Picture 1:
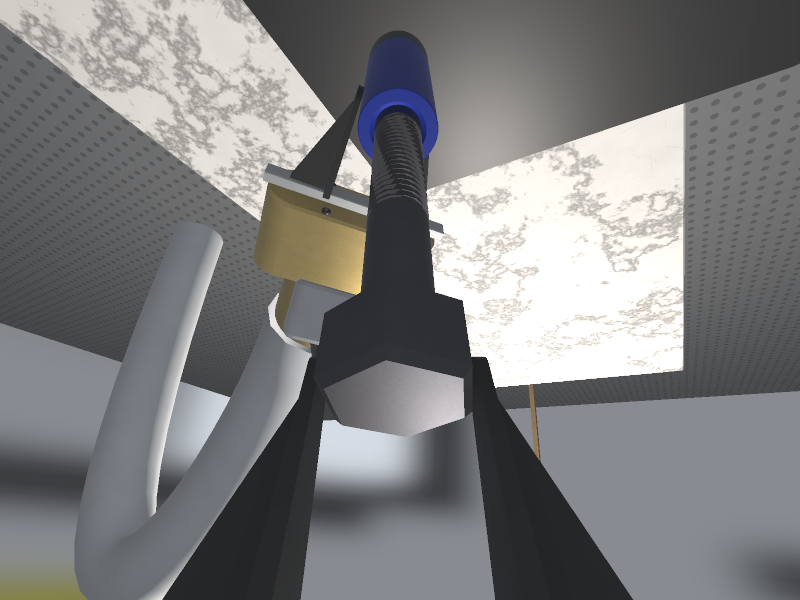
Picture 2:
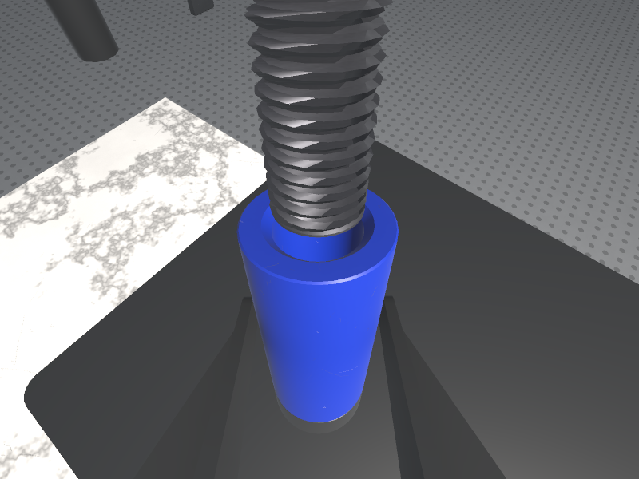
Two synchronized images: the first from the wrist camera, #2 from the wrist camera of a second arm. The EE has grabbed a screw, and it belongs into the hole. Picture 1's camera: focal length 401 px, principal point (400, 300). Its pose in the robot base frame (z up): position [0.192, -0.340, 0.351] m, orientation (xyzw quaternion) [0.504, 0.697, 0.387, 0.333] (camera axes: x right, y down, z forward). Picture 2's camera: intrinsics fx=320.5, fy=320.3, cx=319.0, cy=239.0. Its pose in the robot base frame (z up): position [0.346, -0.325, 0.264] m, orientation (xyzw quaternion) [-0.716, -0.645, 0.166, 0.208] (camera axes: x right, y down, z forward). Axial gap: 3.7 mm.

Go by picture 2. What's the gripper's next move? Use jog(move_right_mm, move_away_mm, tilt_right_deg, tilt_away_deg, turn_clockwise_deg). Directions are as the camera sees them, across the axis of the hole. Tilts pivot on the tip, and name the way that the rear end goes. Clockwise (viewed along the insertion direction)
jog(-0.1, 0.1, 0, 0, 0)
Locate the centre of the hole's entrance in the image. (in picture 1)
(398, 131)
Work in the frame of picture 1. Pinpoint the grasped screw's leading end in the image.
(398, 135)
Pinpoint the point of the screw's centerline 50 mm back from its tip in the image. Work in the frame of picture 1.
(397, 201)
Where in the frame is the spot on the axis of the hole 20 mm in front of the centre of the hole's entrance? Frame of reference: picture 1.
(397, 153)
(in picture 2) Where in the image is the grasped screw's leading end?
(318, 207)
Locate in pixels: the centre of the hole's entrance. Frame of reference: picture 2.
(317, 220)
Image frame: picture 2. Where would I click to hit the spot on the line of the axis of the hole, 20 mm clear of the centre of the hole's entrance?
(317, 132)
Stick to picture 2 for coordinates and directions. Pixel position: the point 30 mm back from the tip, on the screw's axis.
(317, 42)
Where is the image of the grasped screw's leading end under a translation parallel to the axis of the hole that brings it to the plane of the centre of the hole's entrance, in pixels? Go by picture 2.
(318, 220)
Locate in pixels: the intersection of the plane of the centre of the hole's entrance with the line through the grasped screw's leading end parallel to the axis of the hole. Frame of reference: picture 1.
(398, 131)
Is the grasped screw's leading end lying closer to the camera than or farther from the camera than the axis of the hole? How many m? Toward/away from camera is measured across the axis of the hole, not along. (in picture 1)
farther, 0.0001 m
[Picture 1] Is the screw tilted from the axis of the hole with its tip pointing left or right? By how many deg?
0°
